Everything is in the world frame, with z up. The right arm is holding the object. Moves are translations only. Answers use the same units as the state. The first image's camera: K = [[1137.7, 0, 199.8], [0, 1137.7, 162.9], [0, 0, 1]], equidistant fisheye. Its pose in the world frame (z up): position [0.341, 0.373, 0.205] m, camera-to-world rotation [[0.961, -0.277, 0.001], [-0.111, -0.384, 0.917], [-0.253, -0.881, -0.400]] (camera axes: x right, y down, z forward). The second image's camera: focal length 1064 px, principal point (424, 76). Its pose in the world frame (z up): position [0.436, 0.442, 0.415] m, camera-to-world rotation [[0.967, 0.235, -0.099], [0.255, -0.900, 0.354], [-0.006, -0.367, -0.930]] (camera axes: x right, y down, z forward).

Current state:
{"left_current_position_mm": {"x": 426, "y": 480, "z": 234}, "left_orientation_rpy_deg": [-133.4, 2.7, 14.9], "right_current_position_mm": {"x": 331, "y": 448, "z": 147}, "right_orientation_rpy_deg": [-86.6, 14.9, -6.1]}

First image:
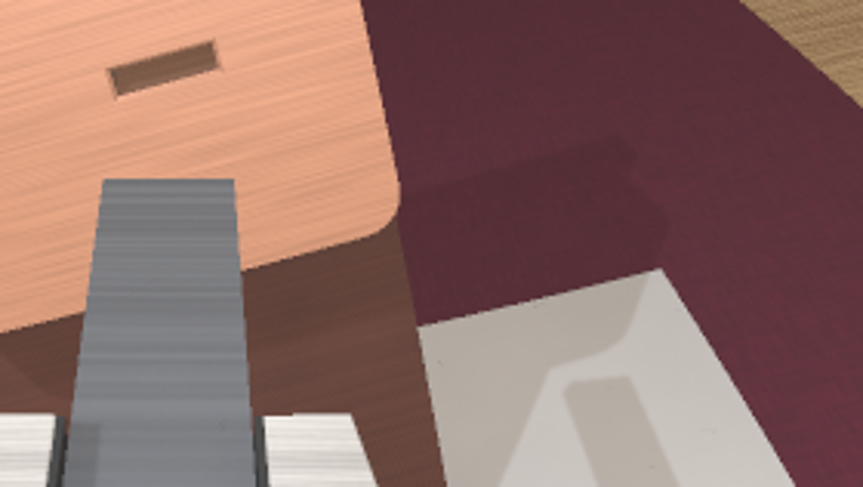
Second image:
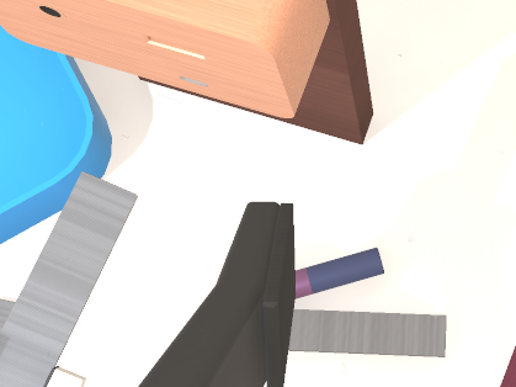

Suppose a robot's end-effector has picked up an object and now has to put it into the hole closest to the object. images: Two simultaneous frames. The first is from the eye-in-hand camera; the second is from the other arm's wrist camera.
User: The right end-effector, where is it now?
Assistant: {"x": 331, "y": 448, "z": 147}
